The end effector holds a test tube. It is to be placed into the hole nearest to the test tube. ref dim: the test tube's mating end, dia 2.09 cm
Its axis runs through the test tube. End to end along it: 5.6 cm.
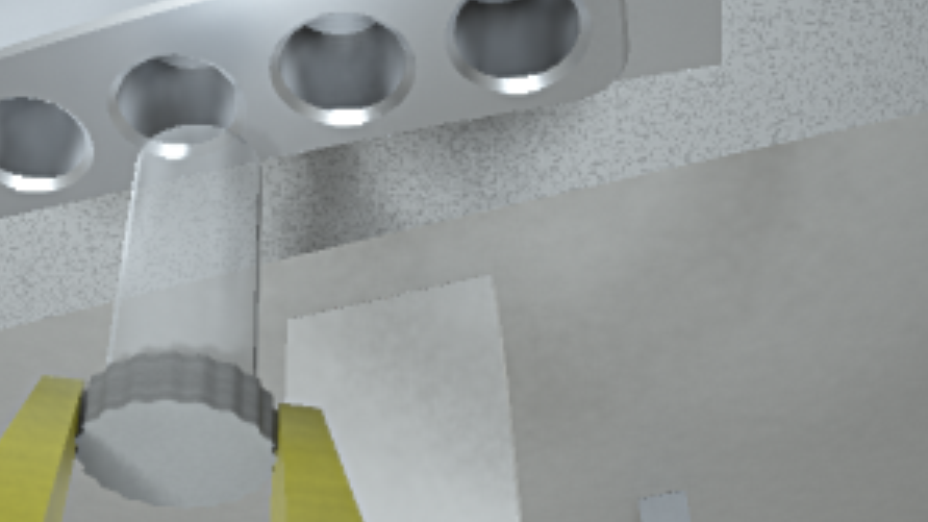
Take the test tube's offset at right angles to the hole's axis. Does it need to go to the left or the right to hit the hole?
left
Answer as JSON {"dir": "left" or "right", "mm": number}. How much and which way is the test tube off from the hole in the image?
{"dir": "right", "mm": 5.1}
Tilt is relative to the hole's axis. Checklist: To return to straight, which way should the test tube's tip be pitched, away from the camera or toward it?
The tip should be pitched 4° toward the camera.
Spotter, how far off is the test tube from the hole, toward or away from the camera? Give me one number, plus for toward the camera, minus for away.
+1.9 mm
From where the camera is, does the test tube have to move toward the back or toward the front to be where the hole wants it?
back
